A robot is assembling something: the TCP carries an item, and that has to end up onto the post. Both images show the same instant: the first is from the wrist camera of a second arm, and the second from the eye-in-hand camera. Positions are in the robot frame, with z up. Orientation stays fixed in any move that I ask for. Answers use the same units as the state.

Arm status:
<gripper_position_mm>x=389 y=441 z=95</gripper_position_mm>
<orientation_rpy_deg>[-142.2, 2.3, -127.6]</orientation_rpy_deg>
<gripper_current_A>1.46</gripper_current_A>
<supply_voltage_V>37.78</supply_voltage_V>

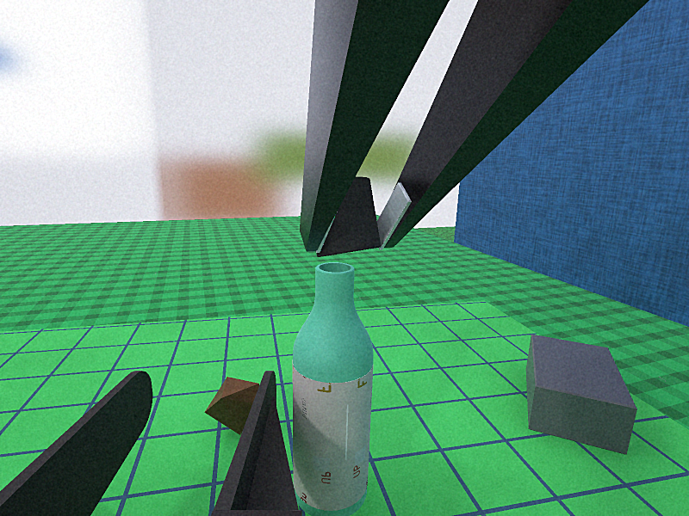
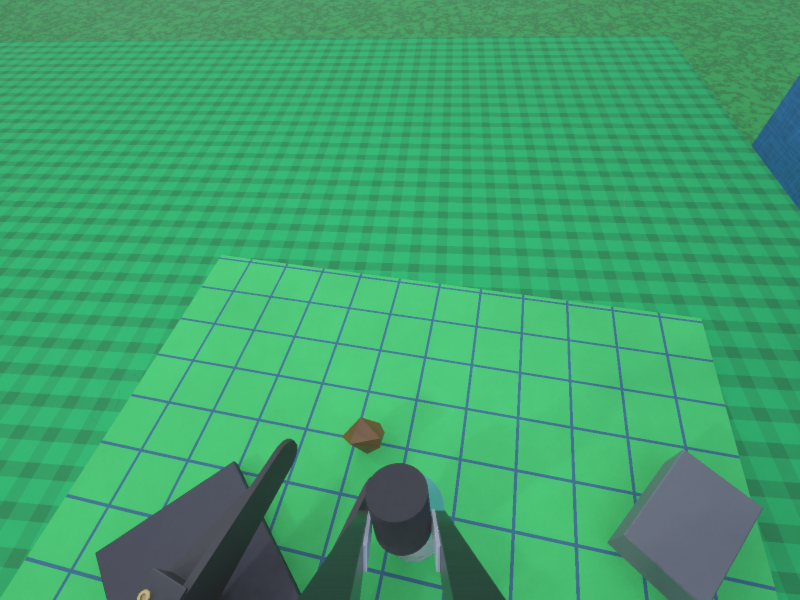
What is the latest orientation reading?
[-142.2, 2.3, -127.6]
